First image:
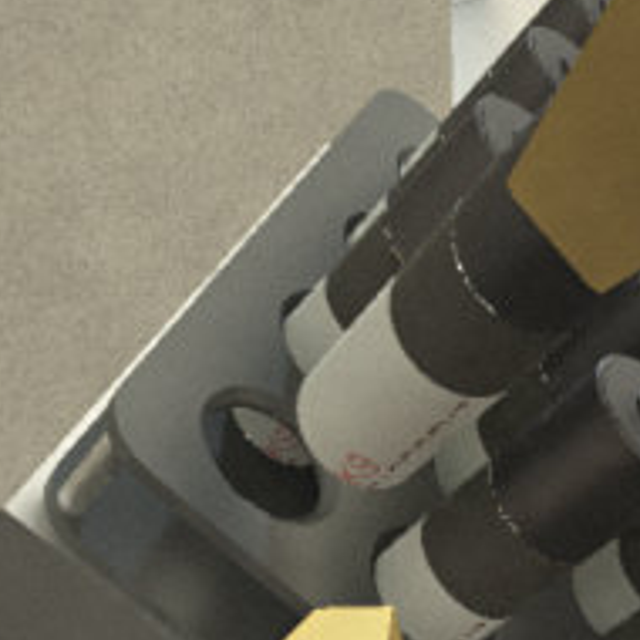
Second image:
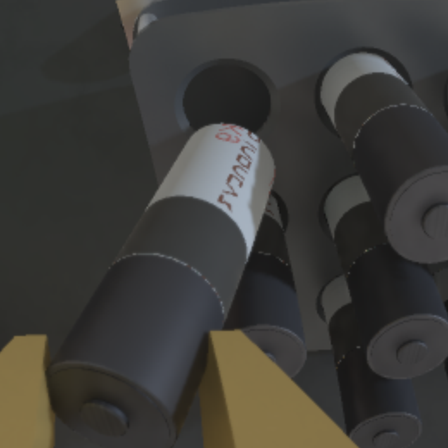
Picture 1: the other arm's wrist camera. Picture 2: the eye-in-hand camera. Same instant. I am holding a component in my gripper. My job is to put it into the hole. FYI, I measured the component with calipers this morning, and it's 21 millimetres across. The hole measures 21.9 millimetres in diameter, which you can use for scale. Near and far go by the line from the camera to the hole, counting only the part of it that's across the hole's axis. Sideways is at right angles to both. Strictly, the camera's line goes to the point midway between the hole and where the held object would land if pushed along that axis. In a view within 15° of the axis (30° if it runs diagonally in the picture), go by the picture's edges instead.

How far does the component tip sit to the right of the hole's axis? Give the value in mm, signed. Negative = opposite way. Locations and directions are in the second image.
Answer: -2.3
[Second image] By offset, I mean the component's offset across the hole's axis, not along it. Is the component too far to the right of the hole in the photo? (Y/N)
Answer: N
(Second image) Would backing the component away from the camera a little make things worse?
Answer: Yes
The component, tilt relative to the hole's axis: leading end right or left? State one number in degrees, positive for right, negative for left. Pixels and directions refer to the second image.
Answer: 17
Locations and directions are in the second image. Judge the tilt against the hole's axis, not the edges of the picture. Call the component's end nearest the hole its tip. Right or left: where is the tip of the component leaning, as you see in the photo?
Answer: right
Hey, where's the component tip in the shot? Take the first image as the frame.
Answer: [361, 424]
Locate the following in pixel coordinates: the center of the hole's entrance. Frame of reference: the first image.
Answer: [272, 454]
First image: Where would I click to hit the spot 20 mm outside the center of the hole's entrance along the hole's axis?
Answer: [346, 377]
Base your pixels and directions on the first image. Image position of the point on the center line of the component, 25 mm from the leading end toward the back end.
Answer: [441, 343]
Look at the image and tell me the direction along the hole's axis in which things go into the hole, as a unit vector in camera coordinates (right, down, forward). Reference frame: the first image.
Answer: [-0.60, 0.46, 0.65]
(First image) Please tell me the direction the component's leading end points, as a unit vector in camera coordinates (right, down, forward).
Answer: [-0.46, 0.28, 0.84]
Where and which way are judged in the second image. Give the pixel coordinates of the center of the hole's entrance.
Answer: [228, 107]
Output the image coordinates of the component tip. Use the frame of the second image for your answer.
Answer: [229, 165]
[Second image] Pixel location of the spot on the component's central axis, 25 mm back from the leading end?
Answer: [199, 228]
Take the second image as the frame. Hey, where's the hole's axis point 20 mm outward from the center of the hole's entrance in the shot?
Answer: [236, 147]
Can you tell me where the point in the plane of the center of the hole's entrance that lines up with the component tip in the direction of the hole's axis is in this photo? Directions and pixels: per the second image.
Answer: [223, 130]
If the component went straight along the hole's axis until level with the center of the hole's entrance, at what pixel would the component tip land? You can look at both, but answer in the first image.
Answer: [297, 487]
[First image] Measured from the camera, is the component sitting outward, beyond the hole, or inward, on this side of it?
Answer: Inward
